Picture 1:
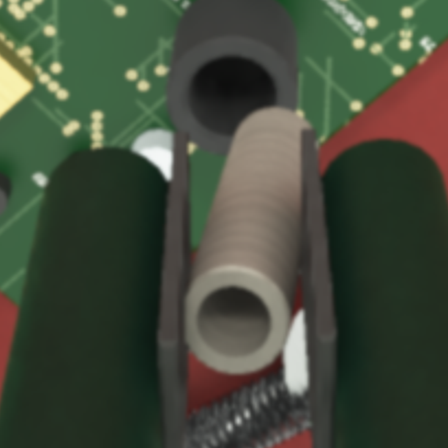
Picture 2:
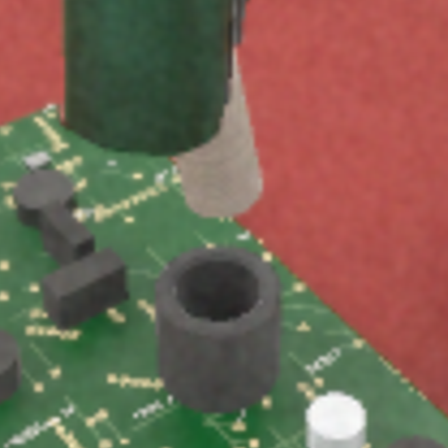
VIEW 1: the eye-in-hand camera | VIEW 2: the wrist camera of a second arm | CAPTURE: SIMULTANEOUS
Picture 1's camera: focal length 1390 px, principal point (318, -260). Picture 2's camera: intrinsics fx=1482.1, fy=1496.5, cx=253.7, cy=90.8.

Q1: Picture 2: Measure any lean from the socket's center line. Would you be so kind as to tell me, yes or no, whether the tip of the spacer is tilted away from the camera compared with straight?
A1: Yes
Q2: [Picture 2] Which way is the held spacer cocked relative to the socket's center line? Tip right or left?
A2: right
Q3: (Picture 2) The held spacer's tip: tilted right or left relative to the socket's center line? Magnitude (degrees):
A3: right, 9.3 degrees
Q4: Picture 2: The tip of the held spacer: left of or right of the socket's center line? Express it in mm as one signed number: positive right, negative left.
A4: 0.7
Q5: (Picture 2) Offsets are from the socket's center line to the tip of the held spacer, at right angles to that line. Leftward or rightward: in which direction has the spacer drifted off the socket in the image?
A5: Rightward
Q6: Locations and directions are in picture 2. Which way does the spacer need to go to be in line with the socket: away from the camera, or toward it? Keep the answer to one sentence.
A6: It needs to go toward the camera.
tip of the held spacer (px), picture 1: (275, 149)
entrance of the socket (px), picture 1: (232, 99)
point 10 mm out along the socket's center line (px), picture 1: (228, 152)
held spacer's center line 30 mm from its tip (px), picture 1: (236, 312)
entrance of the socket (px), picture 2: (218, 286)
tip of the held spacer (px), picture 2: (223, 189)
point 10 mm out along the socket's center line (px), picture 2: (217, 214)
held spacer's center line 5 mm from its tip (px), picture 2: (215, 154)
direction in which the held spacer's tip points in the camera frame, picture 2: [0.15, 0.74, 0.65]
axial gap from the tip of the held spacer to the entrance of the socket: 9.5 mm
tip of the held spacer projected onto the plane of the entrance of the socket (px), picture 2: (224, 256)
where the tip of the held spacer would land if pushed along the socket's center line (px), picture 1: (276, 98)
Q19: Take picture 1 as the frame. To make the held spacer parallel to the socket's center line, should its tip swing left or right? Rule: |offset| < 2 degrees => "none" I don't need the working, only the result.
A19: left
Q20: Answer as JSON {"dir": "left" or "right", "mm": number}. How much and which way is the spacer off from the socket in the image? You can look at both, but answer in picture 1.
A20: {"dir": "right", "mm": 4.5}
